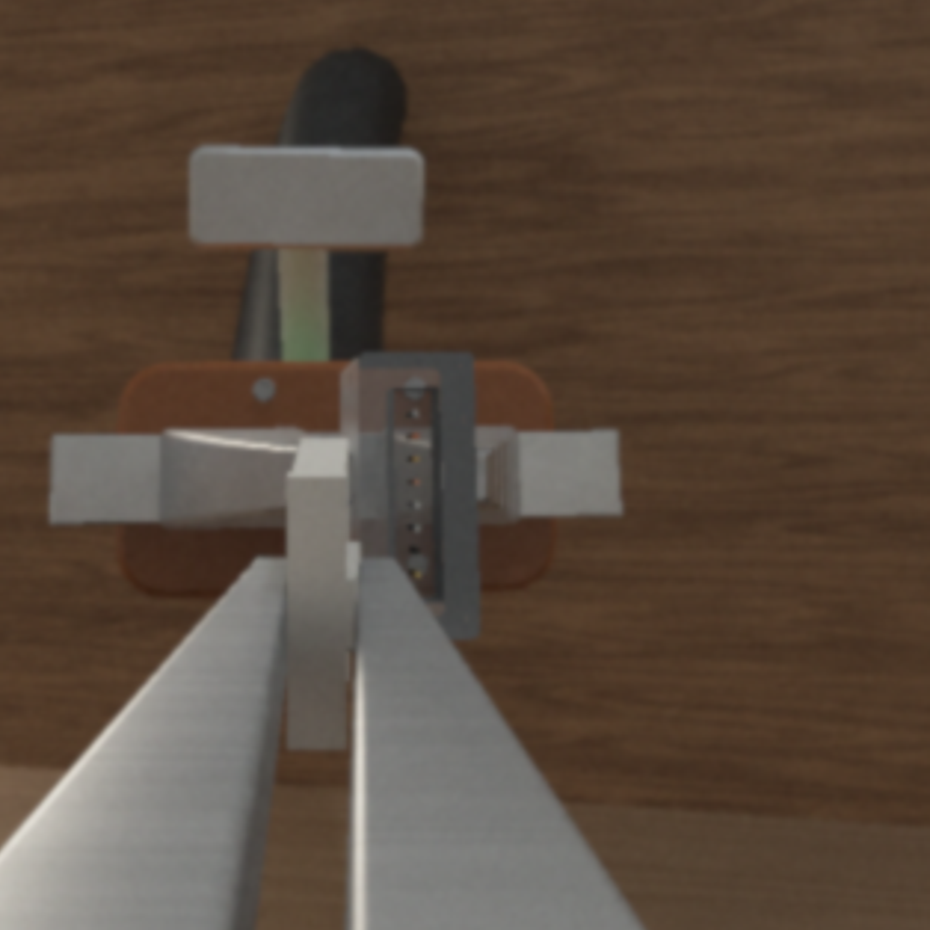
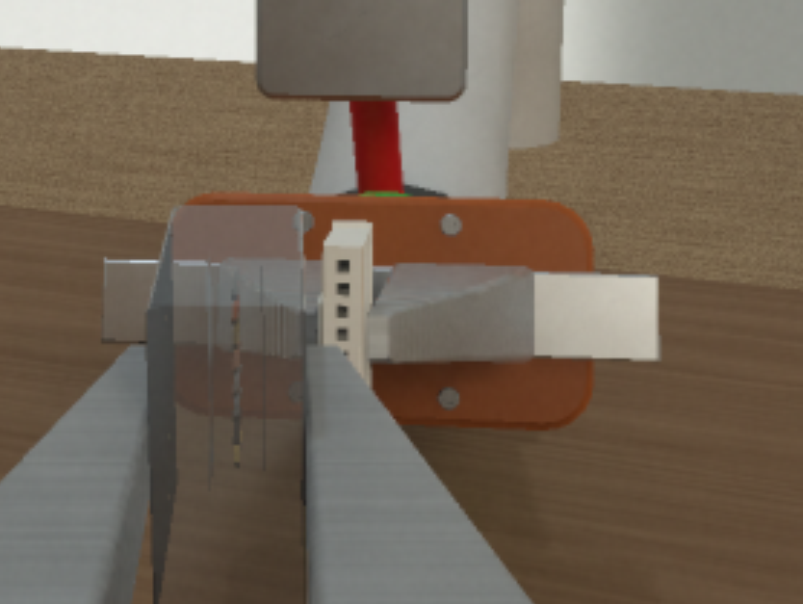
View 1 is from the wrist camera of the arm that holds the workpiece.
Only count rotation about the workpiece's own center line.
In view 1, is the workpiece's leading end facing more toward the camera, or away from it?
away
